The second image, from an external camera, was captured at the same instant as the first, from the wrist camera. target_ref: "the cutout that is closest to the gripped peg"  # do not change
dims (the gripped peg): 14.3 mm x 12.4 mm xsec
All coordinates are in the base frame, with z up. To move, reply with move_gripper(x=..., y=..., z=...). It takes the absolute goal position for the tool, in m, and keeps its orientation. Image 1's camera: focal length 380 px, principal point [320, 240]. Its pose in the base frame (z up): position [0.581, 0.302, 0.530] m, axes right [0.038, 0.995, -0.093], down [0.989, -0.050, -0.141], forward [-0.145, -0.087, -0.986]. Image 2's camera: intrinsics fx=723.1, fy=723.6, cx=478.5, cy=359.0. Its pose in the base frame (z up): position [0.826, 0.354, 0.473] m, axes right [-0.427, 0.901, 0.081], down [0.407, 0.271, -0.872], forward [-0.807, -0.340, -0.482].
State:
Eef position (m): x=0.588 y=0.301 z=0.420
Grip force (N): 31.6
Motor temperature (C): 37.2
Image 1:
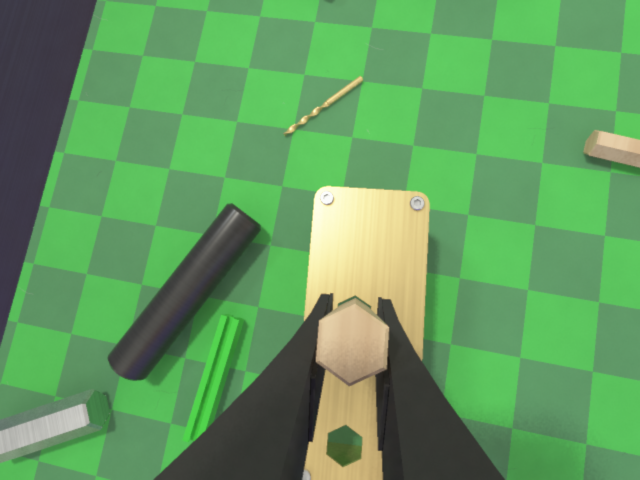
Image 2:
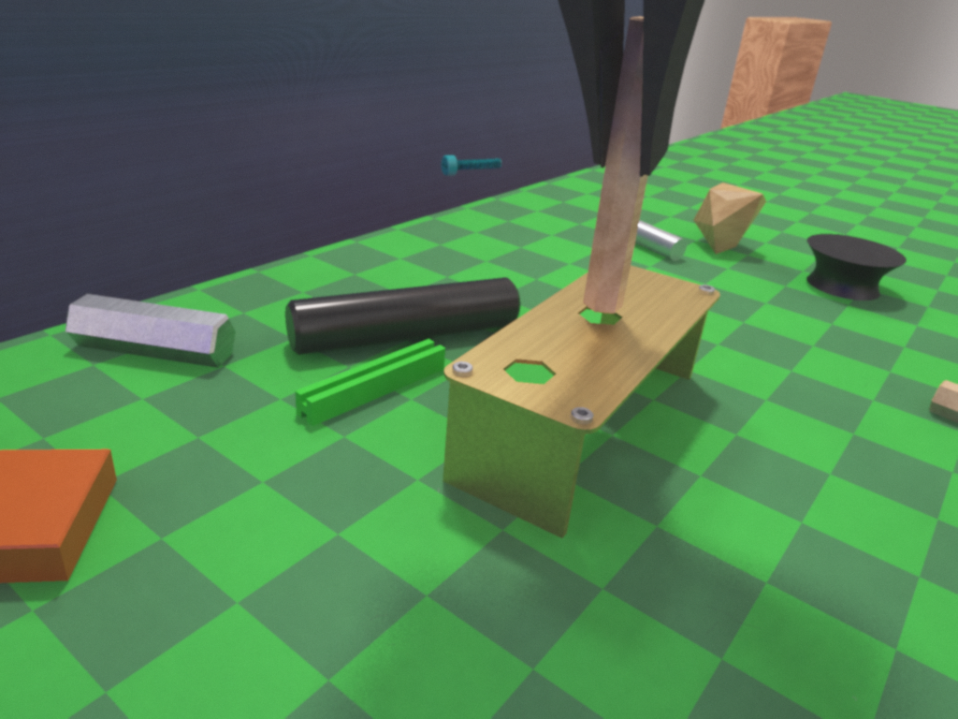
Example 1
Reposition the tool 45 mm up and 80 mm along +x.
move_gripper(x=0.668, y=0.301, z=0.465)

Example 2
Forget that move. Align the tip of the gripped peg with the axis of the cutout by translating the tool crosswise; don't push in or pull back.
move_gripper(x=0.588, y=0.301, z=0.420)
